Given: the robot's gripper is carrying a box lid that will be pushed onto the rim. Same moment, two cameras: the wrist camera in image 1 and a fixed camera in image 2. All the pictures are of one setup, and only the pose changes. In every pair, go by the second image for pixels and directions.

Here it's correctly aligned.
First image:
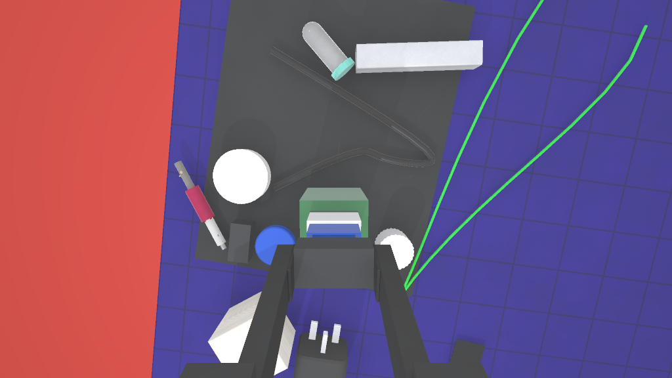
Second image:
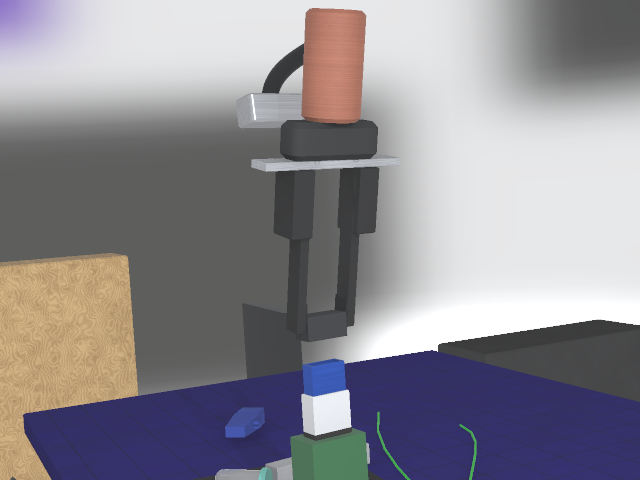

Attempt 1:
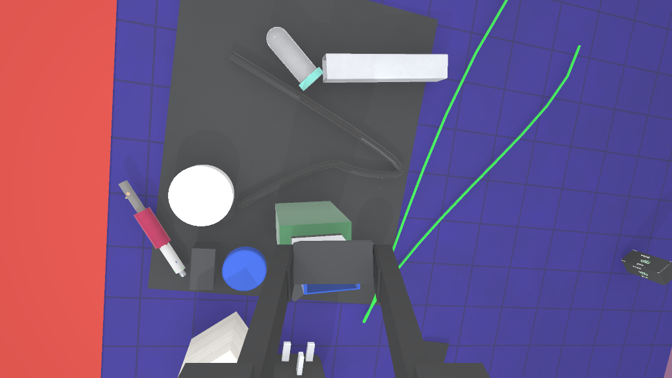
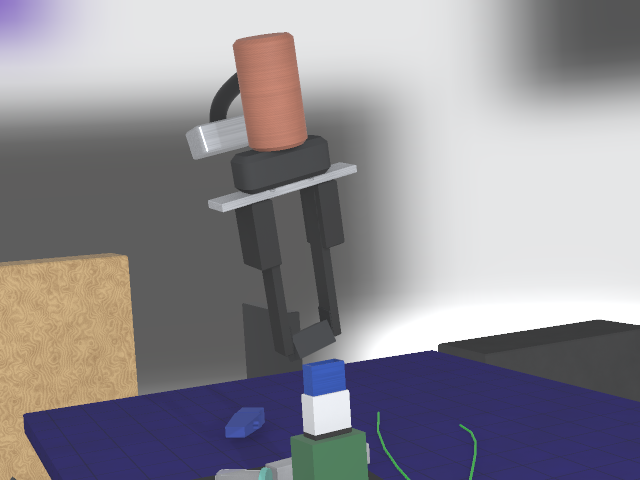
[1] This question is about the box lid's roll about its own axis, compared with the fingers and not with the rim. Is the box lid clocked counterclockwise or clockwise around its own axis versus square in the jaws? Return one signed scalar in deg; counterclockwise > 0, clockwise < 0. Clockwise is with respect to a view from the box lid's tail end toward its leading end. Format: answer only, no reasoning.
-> 1
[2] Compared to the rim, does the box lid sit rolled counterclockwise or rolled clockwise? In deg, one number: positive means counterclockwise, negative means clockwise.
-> -1
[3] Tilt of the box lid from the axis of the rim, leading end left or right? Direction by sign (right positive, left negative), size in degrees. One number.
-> 20
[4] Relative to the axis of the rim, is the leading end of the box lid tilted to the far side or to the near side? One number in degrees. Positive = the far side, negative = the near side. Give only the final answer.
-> -5
